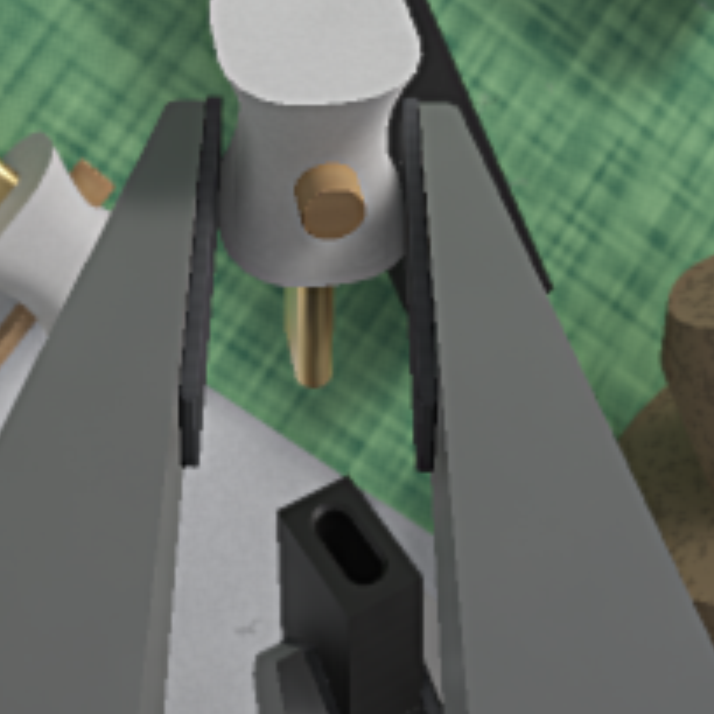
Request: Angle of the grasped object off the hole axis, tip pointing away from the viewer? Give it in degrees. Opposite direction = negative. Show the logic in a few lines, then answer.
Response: Tip at [308, 352]
30 mm back along its center line: [311, 115]
If it were straight, that would be at [302, 117]
The difference has a component of 1.7 px away from the viewer
At about 7.09 px/mm, that's 1.7 / 7.09 = 0.2 mm
Its back end leans asin(0.2 / 30) = 0° that way
Answer: 0
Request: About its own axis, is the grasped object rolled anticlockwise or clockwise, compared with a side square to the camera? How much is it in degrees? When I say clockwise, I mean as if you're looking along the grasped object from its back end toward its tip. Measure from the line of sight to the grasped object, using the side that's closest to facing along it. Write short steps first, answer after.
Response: Across its tip, its midline runs from [291, 355] to [325, 350]
Square to the camera, that would run from [291, 352] to [326, 353]
So it's rolled about 11° anticlockwise
Answer: Anticlockwise, 11°
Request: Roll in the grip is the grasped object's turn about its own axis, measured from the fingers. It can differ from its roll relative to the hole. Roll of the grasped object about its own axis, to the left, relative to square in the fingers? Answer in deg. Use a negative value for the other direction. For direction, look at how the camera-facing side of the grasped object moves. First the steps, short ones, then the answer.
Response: Across its tip, its midline runs from [291, 355] to [325, 350]
Square in the fingers, that would run from [291, 352] to [326, 353]
So it's rolled about 11° to the right
Answer: -11
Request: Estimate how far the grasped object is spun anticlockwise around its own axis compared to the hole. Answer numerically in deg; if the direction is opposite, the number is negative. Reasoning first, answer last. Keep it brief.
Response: Across its tip, its midline runs from [291, 355] to [325, 350]
Matched to the hole, that would run from [293, 359] to [323, 346]
So it's rolled about 20° clockwise
Answer: -20
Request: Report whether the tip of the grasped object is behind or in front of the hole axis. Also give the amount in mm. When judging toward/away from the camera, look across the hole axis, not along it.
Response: Behind, 2.3 mm
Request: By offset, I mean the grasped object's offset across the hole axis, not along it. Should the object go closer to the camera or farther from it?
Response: Closer
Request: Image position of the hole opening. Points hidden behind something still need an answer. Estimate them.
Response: [348, 543]
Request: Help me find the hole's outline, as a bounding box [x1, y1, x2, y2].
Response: [315, 506, 382, 581]
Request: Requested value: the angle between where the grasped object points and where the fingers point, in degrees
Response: 90°
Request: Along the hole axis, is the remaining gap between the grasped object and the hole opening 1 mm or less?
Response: No
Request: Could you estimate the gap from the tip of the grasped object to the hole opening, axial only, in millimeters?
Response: 25.1 mm
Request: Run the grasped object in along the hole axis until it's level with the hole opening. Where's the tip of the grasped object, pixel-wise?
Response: [313, 525]
